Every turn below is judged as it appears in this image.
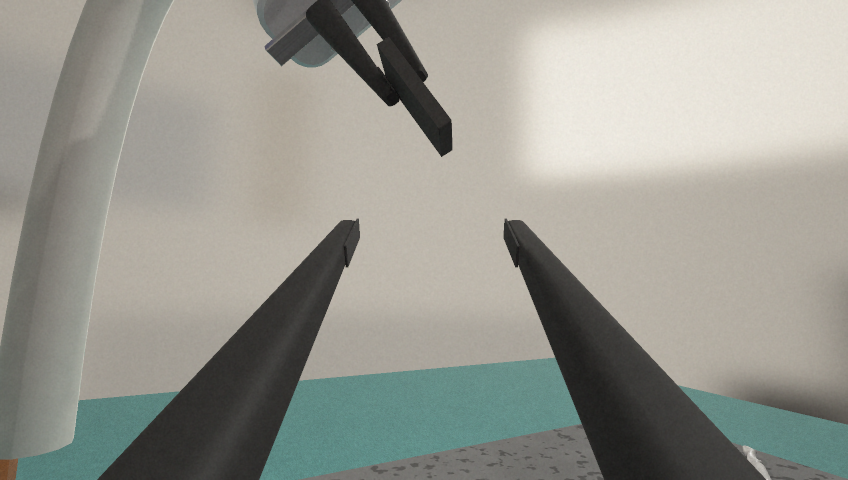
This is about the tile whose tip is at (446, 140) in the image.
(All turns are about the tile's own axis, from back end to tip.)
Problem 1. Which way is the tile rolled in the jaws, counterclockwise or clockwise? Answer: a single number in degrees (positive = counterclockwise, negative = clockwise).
-13
